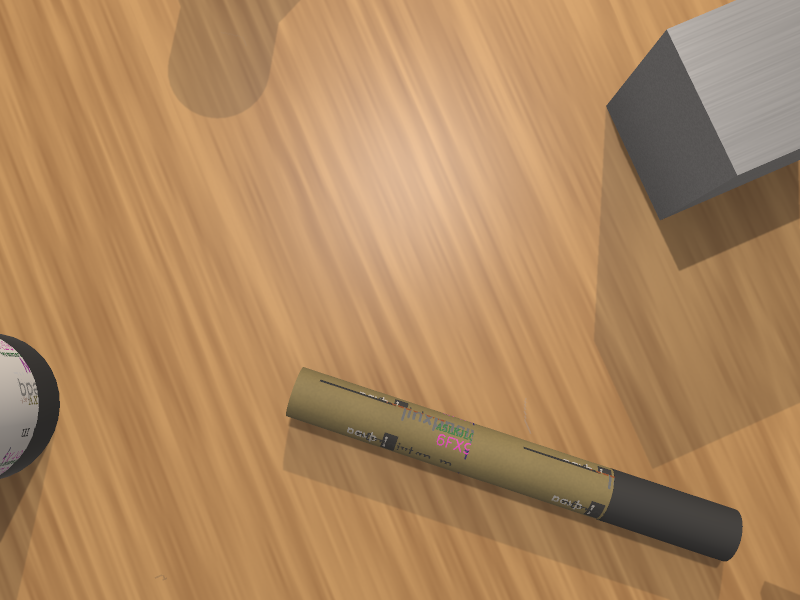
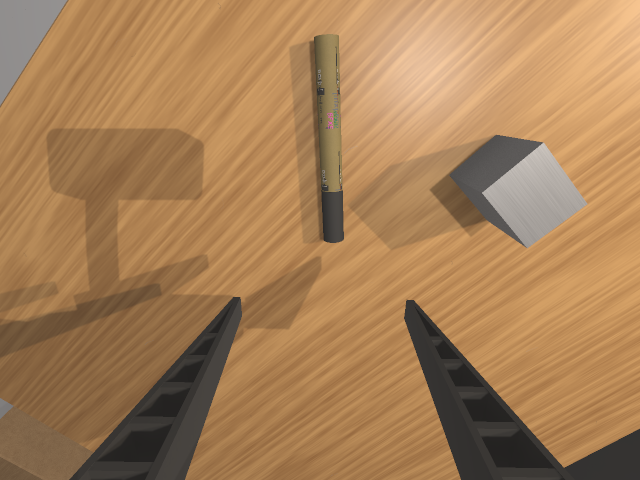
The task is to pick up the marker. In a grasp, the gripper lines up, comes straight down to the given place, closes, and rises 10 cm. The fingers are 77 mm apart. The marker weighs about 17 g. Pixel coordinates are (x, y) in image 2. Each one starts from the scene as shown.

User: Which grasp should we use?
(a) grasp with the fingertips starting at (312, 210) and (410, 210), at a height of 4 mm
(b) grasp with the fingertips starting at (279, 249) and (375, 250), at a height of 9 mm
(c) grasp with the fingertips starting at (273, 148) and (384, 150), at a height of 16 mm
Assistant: (a)

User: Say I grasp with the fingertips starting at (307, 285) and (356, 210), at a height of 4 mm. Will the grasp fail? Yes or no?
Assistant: Yes

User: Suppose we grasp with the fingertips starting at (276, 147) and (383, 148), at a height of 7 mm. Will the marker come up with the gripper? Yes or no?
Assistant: Yes
